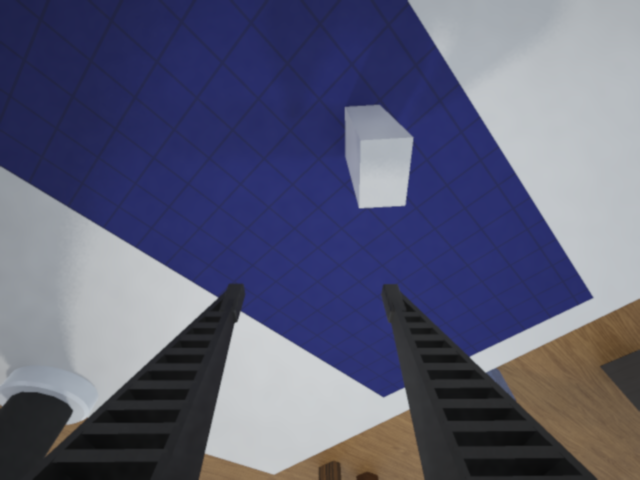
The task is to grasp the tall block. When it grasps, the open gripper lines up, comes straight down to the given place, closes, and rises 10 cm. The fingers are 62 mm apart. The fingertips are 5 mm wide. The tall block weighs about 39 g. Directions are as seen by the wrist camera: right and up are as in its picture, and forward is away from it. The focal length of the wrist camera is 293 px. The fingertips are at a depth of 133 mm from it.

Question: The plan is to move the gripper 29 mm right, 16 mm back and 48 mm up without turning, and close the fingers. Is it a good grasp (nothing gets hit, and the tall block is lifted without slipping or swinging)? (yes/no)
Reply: no

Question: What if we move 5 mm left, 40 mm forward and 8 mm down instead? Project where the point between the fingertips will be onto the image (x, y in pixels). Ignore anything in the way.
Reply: (305, 290)

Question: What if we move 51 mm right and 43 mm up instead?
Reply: (426, 194)

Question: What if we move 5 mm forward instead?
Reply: (313, 287)

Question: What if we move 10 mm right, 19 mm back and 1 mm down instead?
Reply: (338, 300)
